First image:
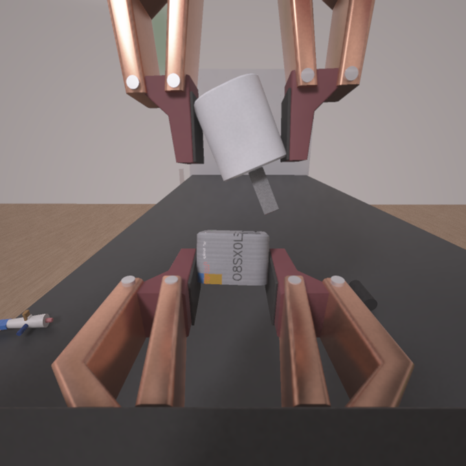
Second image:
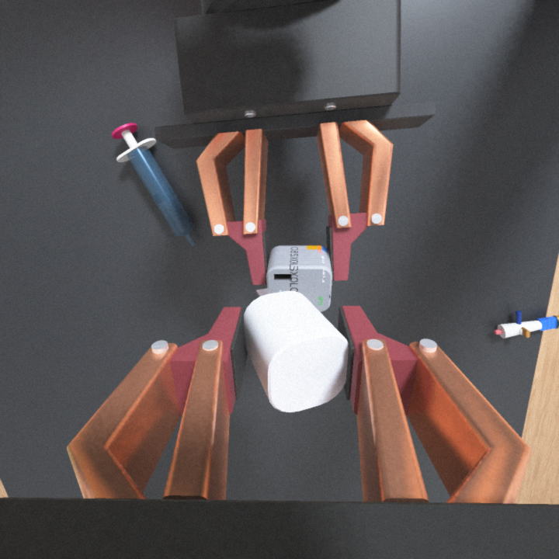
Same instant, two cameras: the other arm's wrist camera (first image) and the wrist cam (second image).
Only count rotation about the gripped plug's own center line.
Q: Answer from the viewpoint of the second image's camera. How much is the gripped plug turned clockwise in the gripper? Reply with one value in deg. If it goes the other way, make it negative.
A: 1
